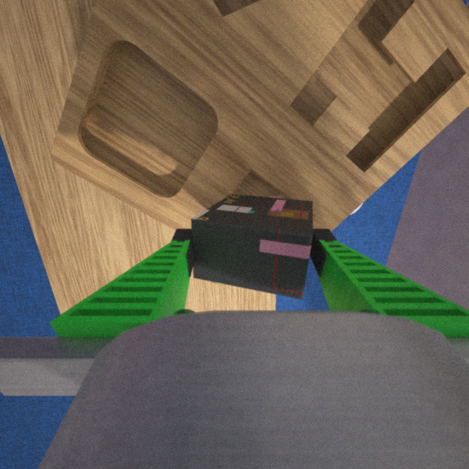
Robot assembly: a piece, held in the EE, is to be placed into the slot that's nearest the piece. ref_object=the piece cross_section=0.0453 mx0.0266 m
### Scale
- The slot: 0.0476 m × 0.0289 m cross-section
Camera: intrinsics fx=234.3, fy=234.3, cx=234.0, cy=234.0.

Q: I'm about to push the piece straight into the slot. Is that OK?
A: No. Tilt the piece's tail end 13.2° right and 15.5° away from the camera, pivoting on its leading end. Twist it 35.7° clockwise, as seen from its tail end. Then slide it straight in.
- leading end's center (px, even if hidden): (268,219)
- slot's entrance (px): (266,212)
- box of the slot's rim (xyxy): [221, 171, 311, 247]
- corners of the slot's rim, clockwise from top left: (250,171), (311,216), (280,247), (221,209)
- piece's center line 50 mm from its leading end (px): (247,255)
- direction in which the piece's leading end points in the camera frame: [0.29, -0.34, 0.89]
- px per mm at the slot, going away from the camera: 1.4
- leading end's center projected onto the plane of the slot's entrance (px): (266,212)
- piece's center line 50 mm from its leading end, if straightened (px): (284,278)
